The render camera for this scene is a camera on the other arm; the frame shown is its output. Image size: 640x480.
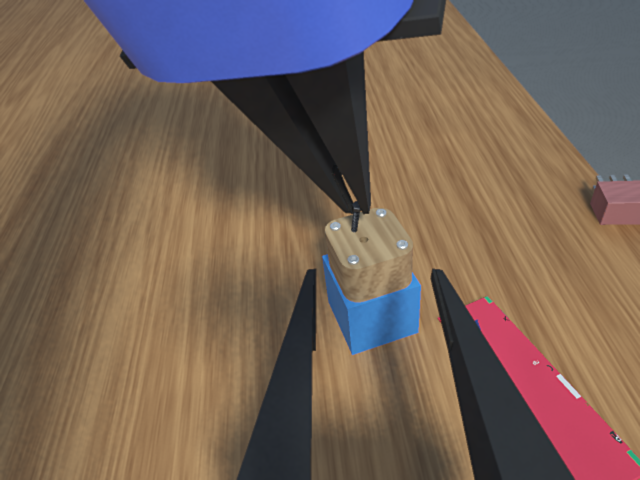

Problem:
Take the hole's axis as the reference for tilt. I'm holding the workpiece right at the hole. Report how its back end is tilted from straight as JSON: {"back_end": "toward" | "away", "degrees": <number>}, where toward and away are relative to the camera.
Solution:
{"back_end": "toward", "degrees": 7}

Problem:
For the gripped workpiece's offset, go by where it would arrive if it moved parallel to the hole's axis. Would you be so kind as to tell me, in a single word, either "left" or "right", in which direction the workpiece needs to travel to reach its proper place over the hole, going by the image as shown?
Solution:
right

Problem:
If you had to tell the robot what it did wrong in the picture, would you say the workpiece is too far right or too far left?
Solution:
I'd say it's too far left.

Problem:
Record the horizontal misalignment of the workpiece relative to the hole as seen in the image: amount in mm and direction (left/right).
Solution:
4.1 mm left

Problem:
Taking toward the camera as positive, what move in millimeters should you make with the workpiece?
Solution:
6.4 mm

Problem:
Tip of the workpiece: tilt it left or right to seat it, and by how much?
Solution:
Right by 8°
